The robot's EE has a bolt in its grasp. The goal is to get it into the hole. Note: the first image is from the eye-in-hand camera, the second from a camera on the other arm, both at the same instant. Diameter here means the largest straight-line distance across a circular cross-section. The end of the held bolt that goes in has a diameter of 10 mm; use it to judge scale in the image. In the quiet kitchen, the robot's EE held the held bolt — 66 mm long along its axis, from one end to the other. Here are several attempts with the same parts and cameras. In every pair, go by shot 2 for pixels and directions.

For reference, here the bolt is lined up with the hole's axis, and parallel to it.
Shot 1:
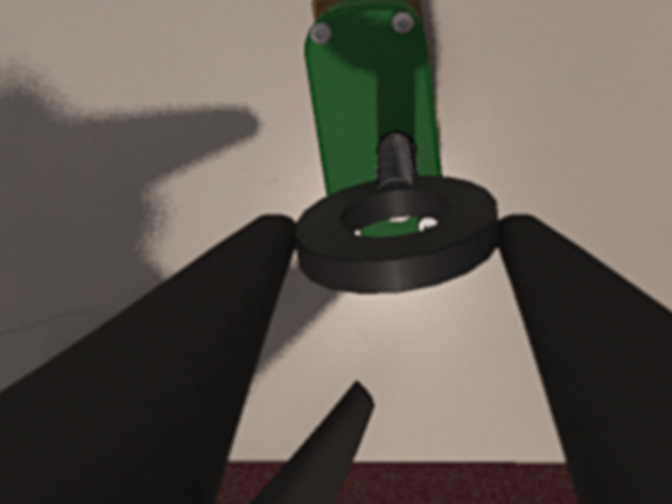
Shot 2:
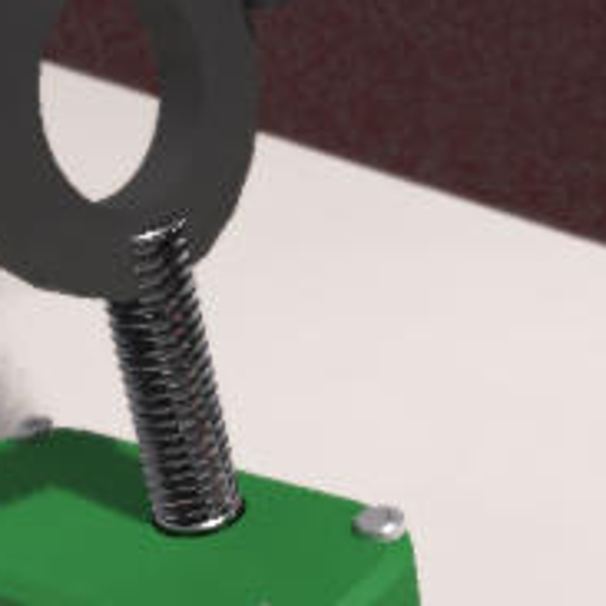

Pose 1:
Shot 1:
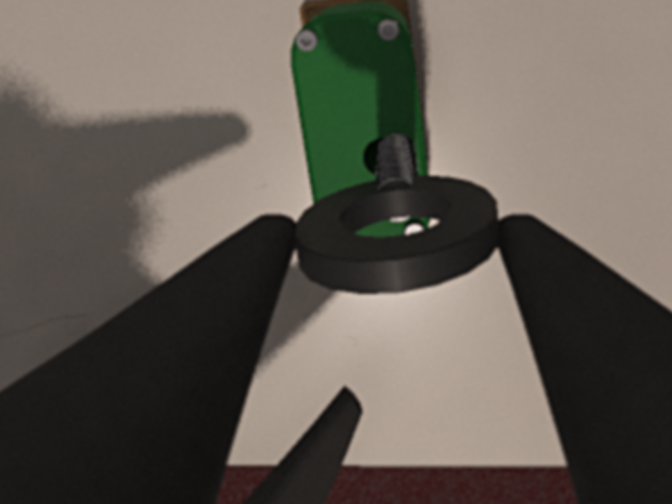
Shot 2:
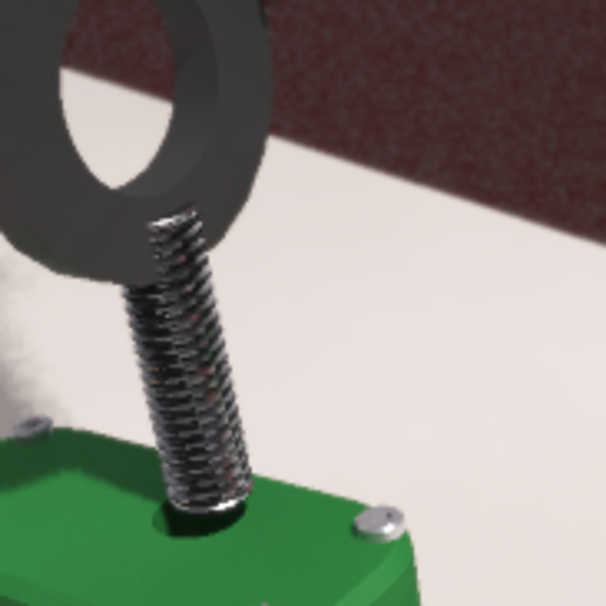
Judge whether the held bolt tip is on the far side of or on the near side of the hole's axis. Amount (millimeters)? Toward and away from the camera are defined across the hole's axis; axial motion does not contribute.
Far side, 3.5 mm
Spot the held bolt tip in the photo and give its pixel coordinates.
[212, 493]
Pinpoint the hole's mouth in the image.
[199, 512]
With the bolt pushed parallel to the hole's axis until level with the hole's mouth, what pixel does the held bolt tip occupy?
[212, 494]
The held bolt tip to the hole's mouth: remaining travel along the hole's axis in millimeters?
0.2 mm

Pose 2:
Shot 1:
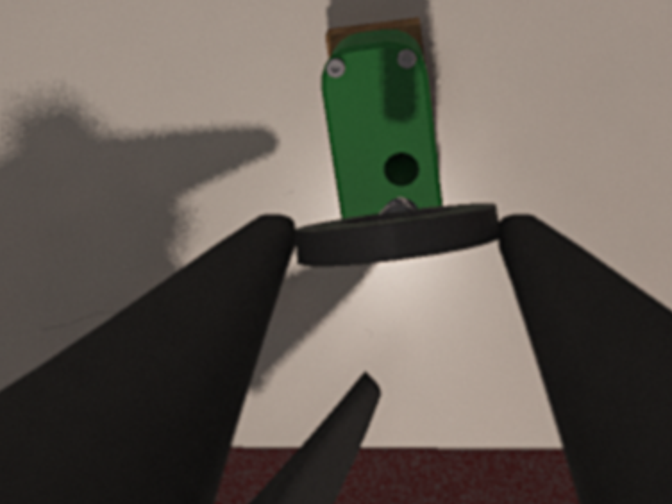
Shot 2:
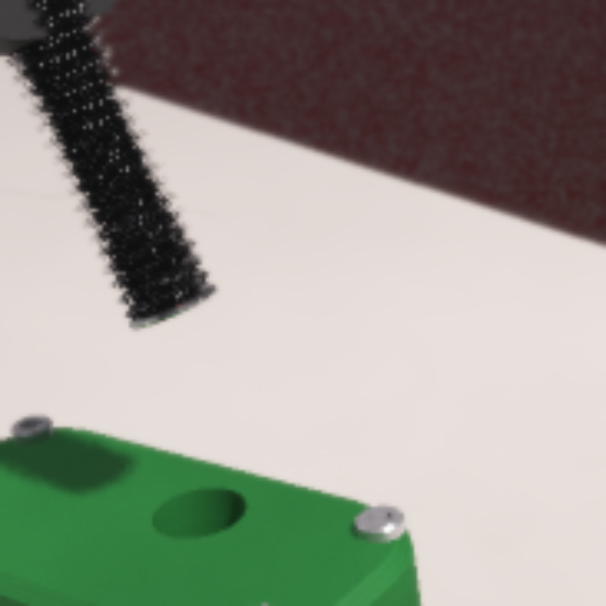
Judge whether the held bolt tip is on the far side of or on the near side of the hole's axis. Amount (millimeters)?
Near side, 3.3 mm
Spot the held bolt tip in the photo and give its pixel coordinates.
[175, 310]
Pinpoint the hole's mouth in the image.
[199, 512]
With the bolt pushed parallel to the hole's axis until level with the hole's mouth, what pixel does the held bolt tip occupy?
[221, 523]
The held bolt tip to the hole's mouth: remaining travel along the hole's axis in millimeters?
25.4 mm

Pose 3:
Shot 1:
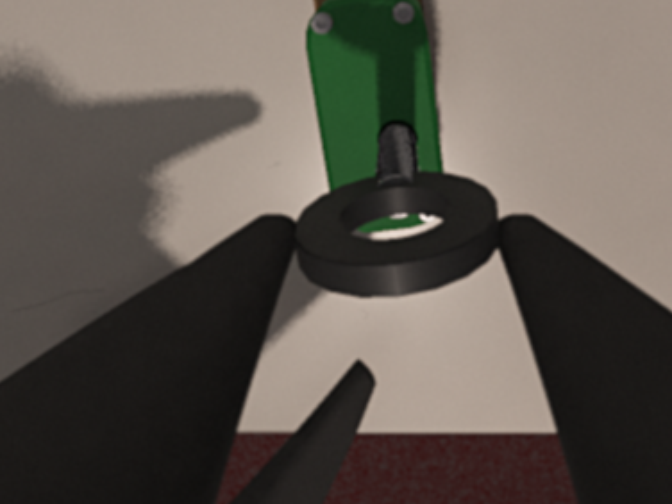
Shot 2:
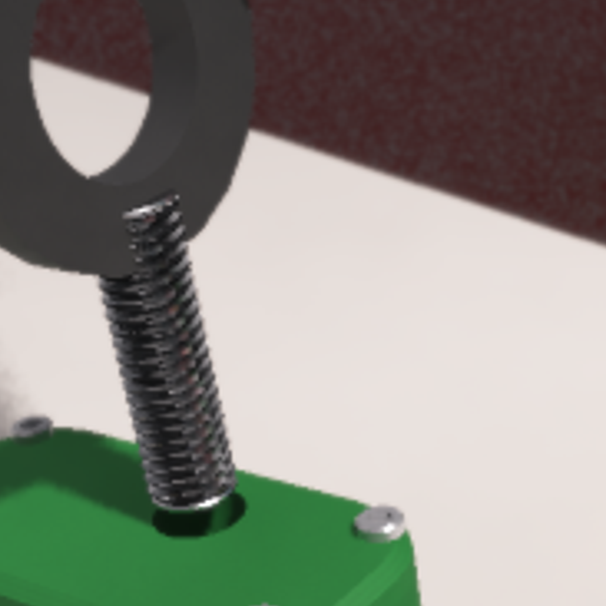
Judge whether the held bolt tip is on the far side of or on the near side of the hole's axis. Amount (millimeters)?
0.0 mm
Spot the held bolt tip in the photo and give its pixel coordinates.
[194, 490]
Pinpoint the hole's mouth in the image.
[199, 512]
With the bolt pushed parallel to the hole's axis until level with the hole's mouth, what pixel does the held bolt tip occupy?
[199, 512]
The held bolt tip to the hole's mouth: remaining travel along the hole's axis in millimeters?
2.9 mm

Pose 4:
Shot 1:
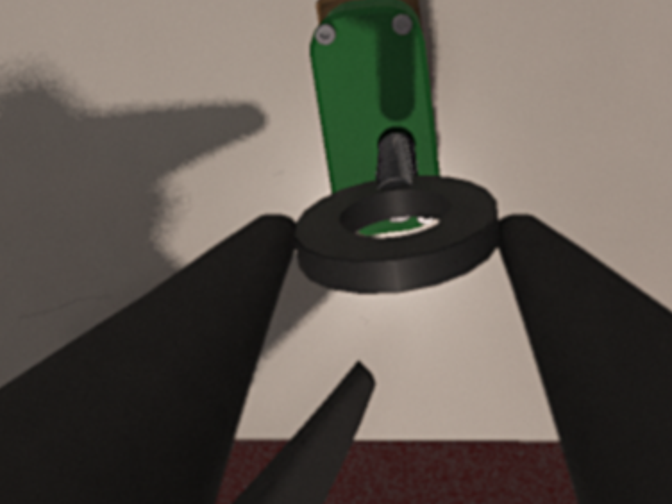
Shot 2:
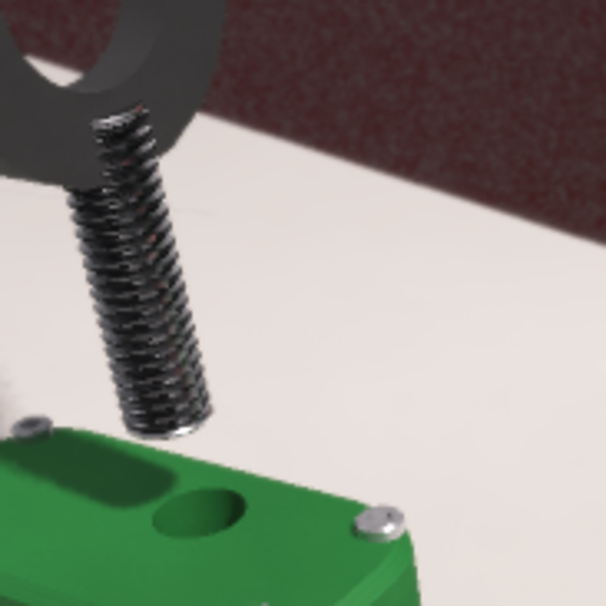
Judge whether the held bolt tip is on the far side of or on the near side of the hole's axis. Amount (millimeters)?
Far side, 1.5 mm
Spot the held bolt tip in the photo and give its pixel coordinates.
[169, 420]
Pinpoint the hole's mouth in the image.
[199, 512]
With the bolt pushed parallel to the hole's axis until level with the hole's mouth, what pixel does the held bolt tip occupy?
[189, 508]
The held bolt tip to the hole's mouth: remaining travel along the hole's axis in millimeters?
11.2 mm

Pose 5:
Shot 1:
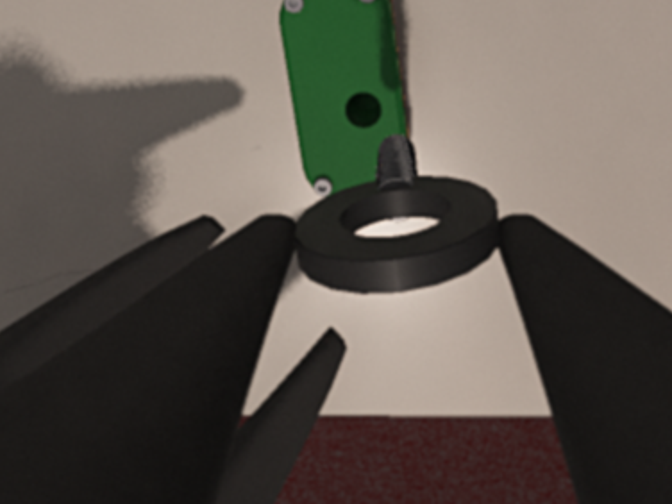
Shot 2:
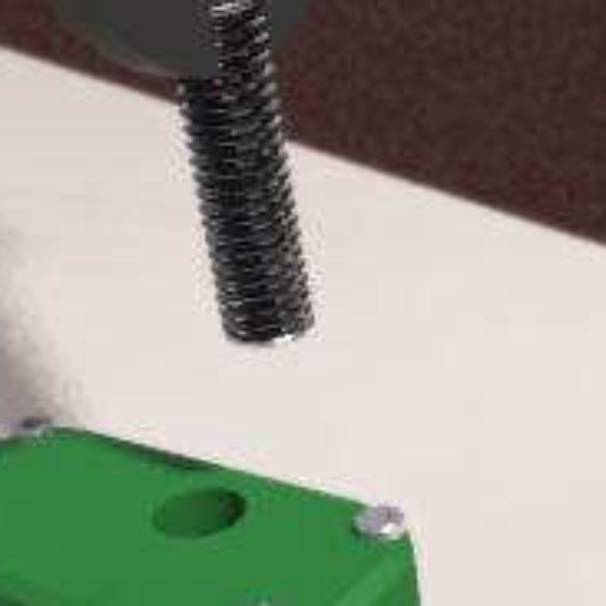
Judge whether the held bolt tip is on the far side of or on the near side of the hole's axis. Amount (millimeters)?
Far side, 0.9 mm
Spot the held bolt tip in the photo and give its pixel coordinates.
[269, 329]
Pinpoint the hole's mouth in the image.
[199, 512]
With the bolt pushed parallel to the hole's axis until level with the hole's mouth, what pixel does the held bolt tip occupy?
[298, 489]
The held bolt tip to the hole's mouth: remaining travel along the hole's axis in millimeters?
19.7 mm
